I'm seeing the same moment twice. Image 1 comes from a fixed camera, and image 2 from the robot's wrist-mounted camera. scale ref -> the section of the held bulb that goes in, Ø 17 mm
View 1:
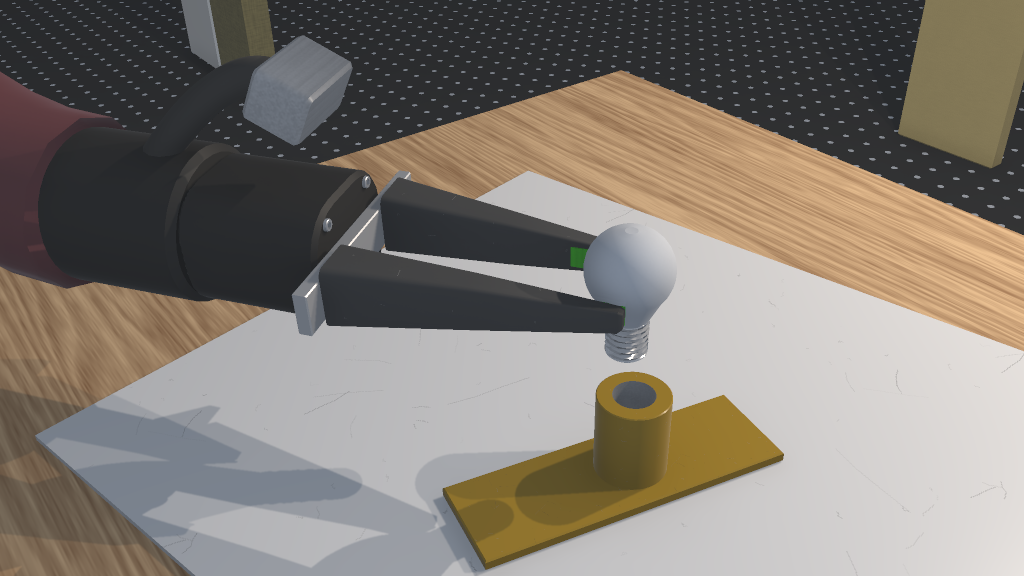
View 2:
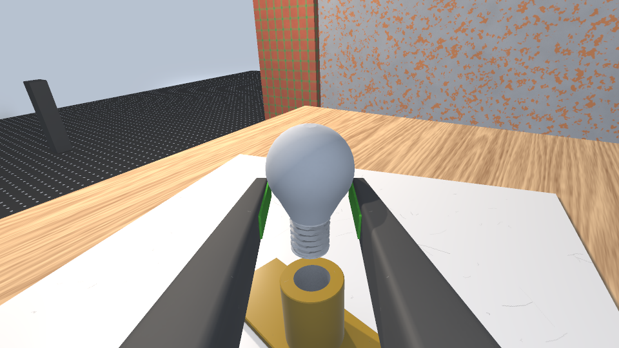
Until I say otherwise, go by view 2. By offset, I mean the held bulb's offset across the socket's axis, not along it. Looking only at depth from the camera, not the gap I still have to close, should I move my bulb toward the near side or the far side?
Toward the far side.

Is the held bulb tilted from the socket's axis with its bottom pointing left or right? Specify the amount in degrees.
2.4° left
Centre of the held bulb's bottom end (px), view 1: x=626, y=350
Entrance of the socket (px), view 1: x=634, y=394
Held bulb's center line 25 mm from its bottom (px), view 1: x=628, y=297
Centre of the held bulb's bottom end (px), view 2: x=310, y=247
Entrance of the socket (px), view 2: x=311, y=277
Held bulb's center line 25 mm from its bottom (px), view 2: x=310, y=196
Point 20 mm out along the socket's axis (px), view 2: x=310, y=243
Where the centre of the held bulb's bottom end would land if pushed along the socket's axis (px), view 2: x=311, y=284
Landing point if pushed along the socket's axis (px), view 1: x=623, y=392

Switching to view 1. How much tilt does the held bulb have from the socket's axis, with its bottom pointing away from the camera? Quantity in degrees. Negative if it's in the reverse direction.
2.4

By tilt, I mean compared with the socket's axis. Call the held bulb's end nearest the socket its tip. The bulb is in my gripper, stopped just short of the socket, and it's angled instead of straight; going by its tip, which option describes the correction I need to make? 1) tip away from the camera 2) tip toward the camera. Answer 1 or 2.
2
